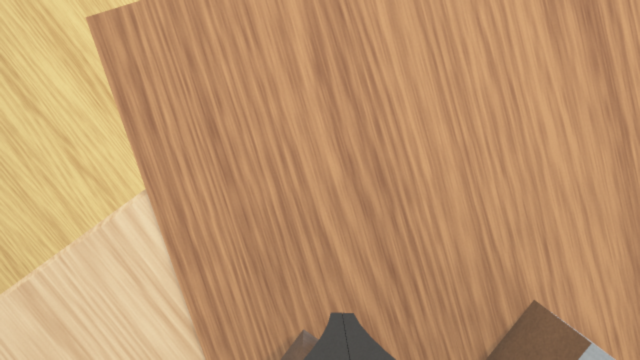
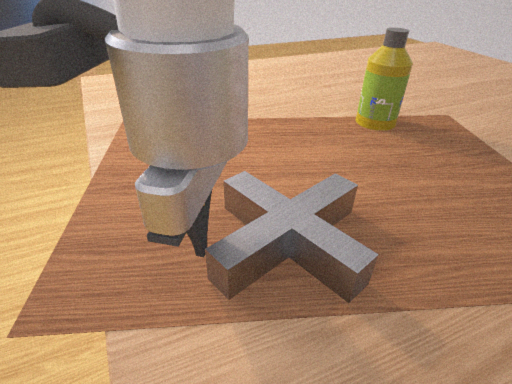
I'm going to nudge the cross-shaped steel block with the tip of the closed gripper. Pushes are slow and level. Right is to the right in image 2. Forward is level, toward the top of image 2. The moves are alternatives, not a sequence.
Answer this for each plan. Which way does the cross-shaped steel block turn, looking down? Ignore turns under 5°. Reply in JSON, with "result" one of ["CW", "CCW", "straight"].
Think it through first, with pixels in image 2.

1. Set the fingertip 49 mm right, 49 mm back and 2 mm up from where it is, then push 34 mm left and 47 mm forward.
Center of mass: (289, 227)
Path: (264, 306) to (219, 254)
Looking along the push, its line passes 64 mm left of the center of mass.
Pushing on the left turns it clockwise.
Answer: {"result": "CW"}

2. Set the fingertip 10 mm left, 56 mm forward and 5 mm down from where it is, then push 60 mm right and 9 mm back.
Center of mass: (289, 227)
Path: (199, 213) to (263, 220)
Looking along the push, its line passes 16 mm left of the center of mass.
Pushing on the left turns it clockwise.
Answer: {"result": "CW"}

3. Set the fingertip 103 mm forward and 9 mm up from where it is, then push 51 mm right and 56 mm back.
Center of mass: (289, 227)
Path: (213, 173) to (264, 209)
Looking along the push, its line passes 2 mm right of the center of mass.
That leaves almost no lever to turn it.
Answer: {"result": "straight"}
